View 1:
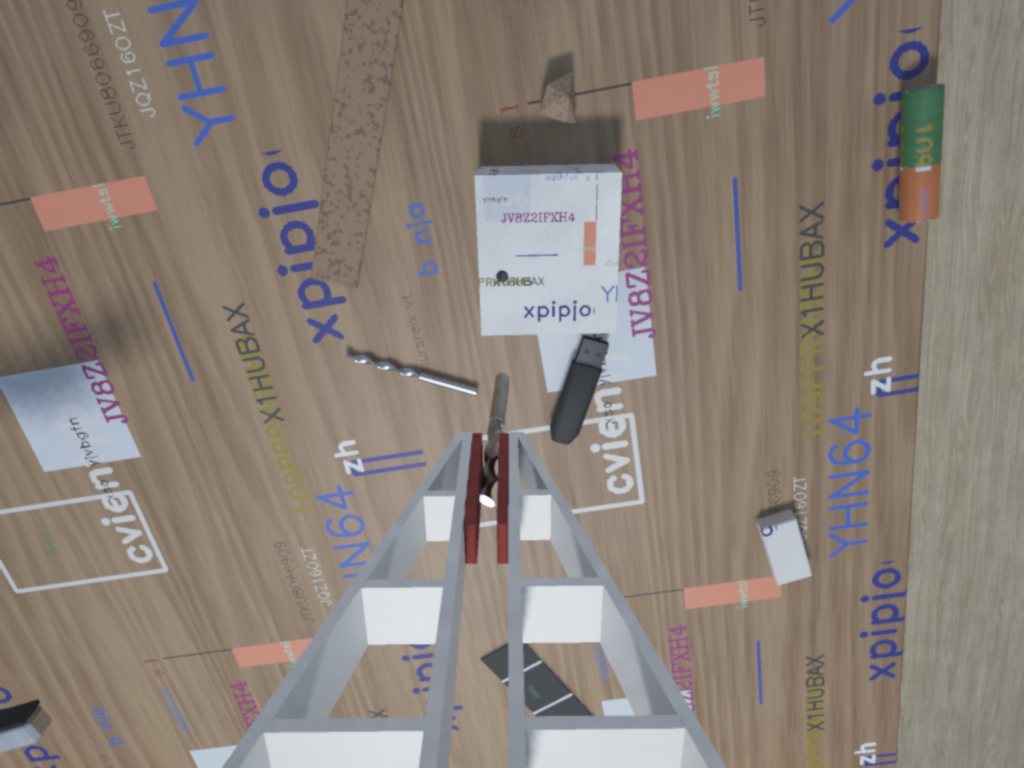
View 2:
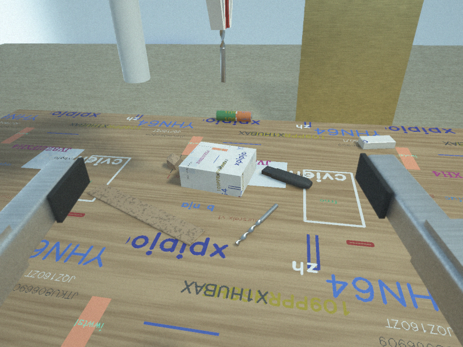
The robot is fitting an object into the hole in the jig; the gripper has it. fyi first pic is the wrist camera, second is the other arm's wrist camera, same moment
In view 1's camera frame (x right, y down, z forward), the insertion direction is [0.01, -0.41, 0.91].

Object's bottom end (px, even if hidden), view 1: (502, 378)
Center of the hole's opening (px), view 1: (502, 276)
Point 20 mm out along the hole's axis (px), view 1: (500, 291)
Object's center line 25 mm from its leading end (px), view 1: (497, 419)
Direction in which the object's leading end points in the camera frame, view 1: [0.05, -0.44, 0.89]
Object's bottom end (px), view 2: (223, 82)
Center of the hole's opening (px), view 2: (219, 167)
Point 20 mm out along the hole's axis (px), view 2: (217, 149)
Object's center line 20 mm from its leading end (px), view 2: (222, 57)
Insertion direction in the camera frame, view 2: [0.03, 0.84, 0.54]
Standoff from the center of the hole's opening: 82.9 mm
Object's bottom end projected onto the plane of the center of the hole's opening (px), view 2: (227, 167)
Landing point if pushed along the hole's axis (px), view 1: (507, 294)

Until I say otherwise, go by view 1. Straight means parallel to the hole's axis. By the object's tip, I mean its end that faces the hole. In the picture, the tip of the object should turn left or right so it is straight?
left

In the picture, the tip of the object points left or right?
right

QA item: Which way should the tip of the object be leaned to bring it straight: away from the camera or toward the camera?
The tip should be leaned 2° away from the camera.

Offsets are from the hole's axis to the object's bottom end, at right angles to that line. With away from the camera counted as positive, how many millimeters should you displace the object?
-7.4 mm

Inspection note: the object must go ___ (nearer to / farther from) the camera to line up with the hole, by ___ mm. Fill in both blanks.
Nearer to, 7.4 mm

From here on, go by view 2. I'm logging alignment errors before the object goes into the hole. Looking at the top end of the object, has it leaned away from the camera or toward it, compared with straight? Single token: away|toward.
toward
